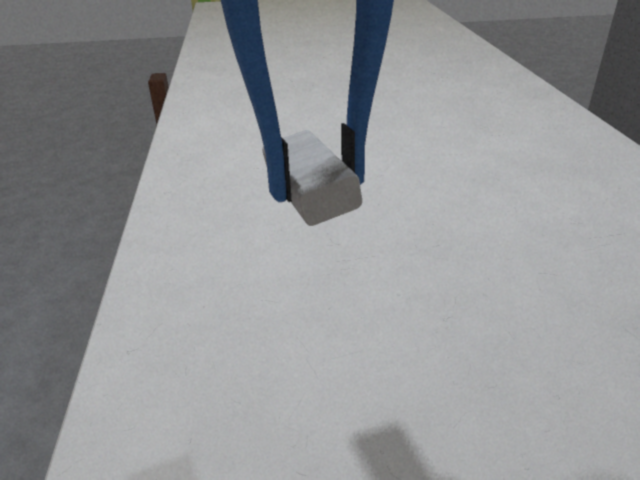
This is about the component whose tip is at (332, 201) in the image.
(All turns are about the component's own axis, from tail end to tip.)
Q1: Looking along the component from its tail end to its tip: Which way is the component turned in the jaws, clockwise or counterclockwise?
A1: clockwise
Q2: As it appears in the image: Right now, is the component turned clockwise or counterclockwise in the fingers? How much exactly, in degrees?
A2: counterclockwise, 10°
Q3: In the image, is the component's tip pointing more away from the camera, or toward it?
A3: toward
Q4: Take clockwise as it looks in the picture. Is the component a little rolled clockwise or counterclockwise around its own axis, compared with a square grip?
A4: counterclockwise
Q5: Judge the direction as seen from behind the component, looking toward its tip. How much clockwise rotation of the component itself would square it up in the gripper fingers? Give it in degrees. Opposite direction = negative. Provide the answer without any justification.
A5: -10
